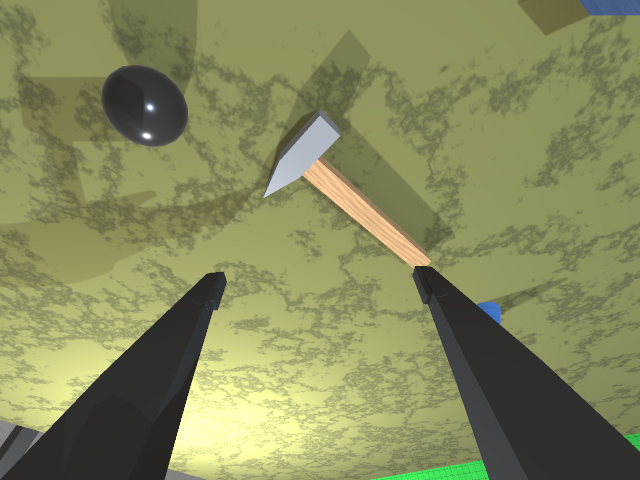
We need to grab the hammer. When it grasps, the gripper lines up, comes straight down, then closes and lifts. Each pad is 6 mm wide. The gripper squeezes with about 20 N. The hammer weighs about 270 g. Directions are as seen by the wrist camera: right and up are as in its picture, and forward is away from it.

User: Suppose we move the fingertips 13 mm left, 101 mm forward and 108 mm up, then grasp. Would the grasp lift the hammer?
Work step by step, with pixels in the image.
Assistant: Open fingertips: (252, 116) and (351, 114)
Their height above the table: 10 mm
Way in: clear.
The fingers overlap it by 11 mm from their tips.
They meet a corner or a slope.
That's too steep for friction to hold.
Answer: No.

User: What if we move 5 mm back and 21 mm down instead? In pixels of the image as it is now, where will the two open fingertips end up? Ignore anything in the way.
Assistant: (221, 333) and (417, 327)

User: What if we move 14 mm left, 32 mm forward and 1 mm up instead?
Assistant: (219, 266) and (365, 262)

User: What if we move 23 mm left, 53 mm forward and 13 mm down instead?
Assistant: (217, 286) and (345, 282)

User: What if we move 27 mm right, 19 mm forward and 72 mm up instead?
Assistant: (296, 117) and (457, 113)
